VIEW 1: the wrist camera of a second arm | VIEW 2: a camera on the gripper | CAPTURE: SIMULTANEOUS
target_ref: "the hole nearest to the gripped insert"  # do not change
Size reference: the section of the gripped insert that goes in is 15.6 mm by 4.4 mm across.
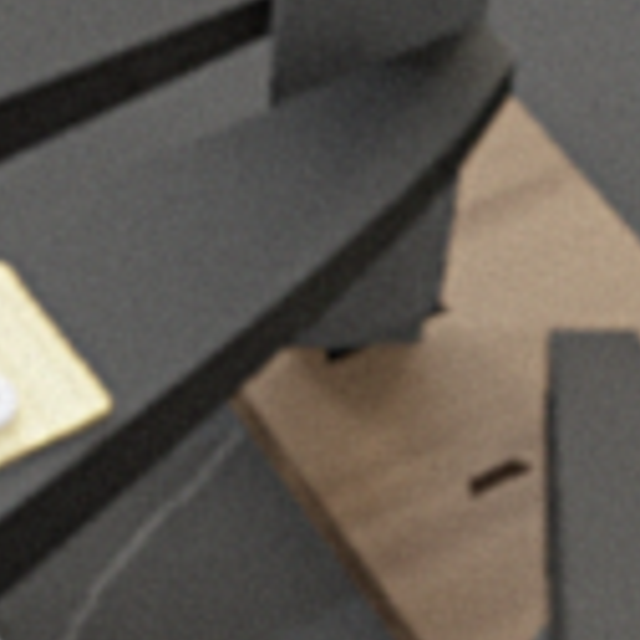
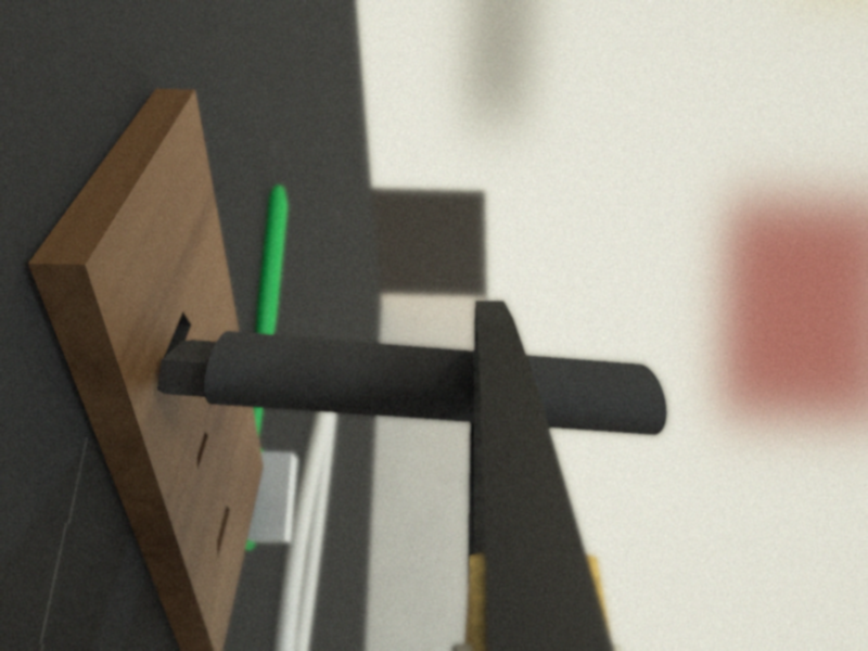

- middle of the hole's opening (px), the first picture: (379, 323)
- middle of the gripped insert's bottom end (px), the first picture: (348, 331)
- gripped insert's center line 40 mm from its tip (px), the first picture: (374, 79)
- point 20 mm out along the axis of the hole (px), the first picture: (385, 196)
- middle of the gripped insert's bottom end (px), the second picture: (172, 362)
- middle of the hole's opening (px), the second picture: (175, 346)
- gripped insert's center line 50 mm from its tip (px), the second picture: (503, 387)
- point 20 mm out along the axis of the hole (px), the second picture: (306, 349)
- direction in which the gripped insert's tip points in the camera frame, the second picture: [-0.99, -0.08, -0.07]
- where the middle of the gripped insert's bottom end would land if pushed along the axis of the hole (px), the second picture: (168, 362)
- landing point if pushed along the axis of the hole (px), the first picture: (348, 335)
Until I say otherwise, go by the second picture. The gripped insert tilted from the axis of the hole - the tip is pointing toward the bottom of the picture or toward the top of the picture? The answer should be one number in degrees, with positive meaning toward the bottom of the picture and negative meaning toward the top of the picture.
-3
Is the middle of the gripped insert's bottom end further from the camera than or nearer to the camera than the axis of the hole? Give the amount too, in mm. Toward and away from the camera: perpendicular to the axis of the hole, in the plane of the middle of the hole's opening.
nearer, 3.0 mm
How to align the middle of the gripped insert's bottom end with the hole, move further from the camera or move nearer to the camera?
further
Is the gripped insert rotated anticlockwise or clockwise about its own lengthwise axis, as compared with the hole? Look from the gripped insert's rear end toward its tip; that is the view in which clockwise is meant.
clockwise
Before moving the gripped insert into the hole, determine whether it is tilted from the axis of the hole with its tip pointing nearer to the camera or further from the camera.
nearer
